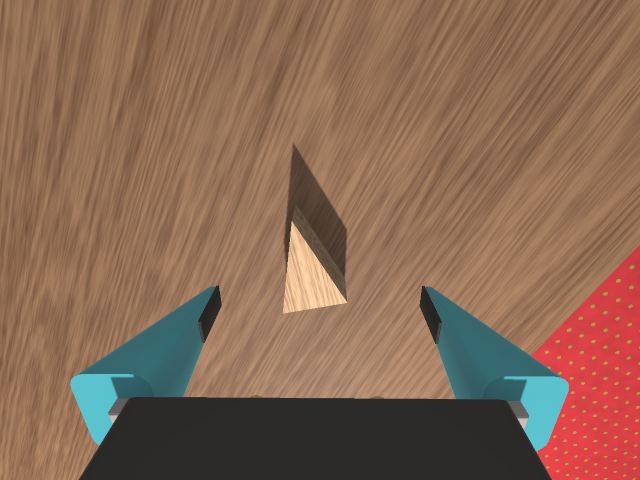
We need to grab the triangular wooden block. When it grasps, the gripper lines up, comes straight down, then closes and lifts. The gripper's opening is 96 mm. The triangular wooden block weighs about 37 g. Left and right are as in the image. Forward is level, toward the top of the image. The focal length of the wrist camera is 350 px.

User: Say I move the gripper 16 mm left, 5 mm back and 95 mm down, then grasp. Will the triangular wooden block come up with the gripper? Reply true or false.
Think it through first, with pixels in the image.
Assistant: Open fingertips: [234, 228] and [365, 227]
Their height above the table: 13 mm
Way in: clear.
The fingers overlap it by 22 mm from their tips.
Width at the pads: 14 mm
Once gripped, the pads press on it about 20° from head-on.
Weight: about 37 g
Center of mass: [308, 269], 32 mm horizontally from the middle of where it's gripped
The pads can hold that.
Answer: true

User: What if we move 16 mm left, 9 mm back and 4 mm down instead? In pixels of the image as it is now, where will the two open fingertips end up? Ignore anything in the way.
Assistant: [193, 306] and [384, 306]

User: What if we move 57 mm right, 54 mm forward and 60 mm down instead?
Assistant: [337, 157] and [506, 156]

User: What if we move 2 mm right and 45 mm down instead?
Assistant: [244, 253] and [405, 253]

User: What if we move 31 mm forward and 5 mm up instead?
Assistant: [208, 240] and [432, 240]
